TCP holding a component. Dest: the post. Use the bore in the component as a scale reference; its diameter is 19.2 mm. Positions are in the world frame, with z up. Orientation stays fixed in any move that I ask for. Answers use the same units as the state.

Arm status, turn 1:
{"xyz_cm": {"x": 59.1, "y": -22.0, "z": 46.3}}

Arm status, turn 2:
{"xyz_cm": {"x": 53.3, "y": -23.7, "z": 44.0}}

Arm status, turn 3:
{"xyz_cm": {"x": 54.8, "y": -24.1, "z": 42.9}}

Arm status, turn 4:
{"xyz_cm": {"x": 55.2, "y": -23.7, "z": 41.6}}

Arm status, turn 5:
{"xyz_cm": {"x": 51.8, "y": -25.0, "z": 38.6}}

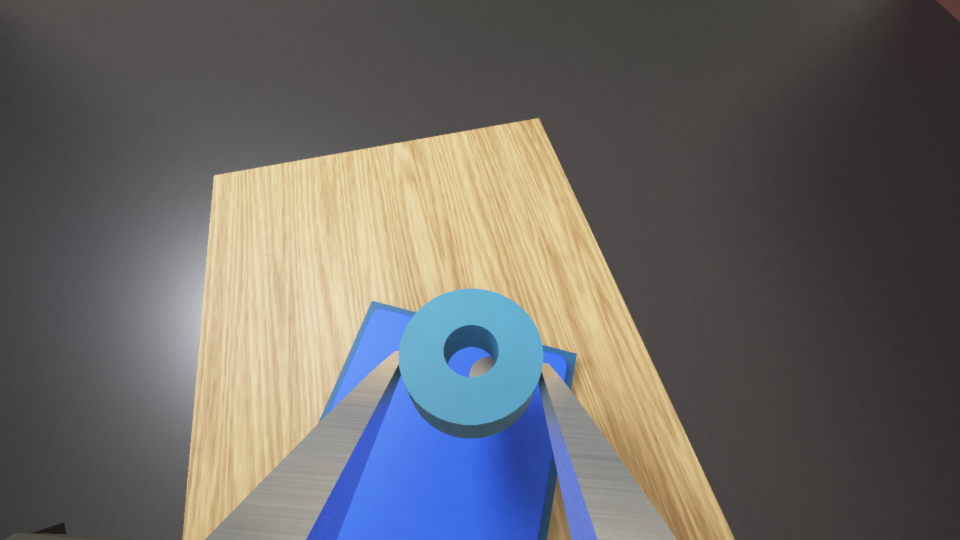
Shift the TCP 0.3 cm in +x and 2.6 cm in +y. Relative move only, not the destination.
{"x": 0.3, "y": 2.6, "z": 0.0}
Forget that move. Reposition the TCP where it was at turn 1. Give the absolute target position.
{"x": 59.1, "y": -22.0, "z": 46.3}
